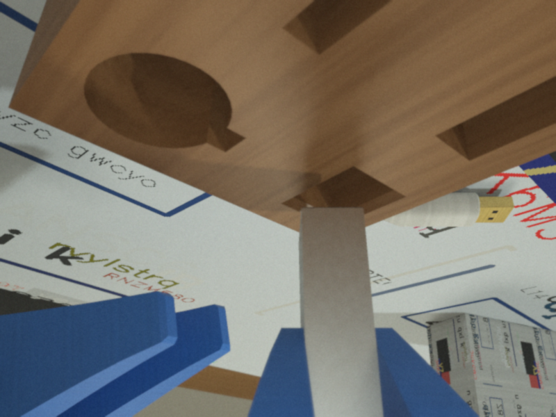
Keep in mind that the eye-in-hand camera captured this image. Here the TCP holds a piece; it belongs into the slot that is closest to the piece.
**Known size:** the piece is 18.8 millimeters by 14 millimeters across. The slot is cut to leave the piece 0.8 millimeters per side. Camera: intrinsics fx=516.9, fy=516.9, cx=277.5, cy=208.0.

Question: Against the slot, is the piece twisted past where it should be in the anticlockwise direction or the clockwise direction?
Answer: anticlockwise
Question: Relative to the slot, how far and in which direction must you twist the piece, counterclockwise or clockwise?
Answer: Twist it 42° clockwise.
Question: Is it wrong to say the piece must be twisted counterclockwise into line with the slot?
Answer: Yes
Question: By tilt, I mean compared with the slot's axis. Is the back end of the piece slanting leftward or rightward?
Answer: It slants rightward.
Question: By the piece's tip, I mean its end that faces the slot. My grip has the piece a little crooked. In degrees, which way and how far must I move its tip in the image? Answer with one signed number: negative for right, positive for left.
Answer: -2°
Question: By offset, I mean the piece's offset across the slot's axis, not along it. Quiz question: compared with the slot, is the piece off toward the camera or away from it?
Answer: Toward it
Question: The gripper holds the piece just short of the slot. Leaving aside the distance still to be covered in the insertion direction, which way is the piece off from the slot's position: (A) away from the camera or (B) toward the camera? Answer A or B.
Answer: B
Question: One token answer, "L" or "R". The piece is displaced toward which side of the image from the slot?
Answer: L
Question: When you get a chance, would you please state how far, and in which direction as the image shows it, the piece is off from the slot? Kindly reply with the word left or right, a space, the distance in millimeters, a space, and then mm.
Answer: left 3.5 mm
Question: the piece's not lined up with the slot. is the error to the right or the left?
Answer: to the left
